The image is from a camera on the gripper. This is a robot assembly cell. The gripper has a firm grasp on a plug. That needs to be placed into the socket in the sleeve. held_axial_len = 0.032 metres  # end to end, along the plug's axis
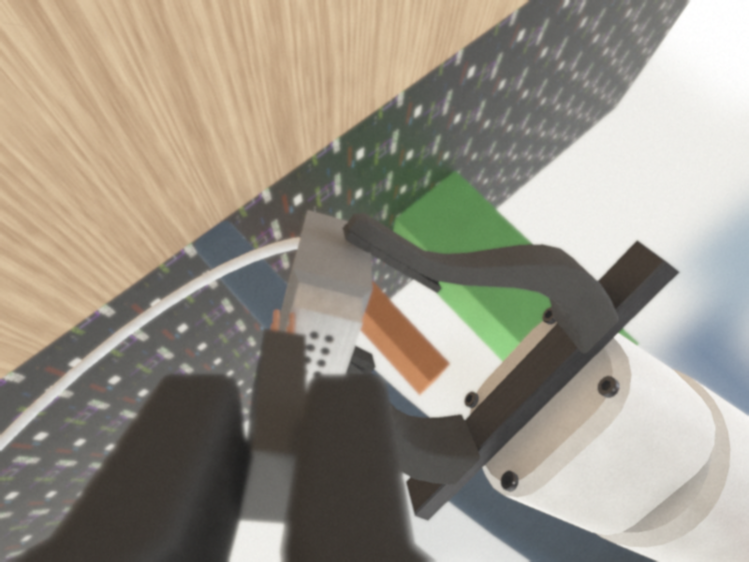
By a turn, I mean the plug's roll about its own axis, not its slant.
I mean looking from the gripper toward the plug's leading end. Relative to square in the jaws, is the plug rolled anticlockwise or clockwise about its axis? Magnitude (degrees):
14.9° clockwise

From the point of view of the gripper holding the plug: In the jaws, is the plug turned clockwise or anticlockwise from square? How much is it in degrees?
14.9° clockwise

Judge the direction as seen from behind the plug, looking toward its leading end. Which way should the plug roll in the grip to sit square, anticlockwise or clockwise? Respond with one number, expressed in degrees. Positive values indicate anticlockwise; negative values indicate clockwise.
14.9

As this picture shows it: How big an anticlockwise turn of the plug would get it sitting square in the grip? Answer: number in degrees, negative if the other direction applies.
14.9
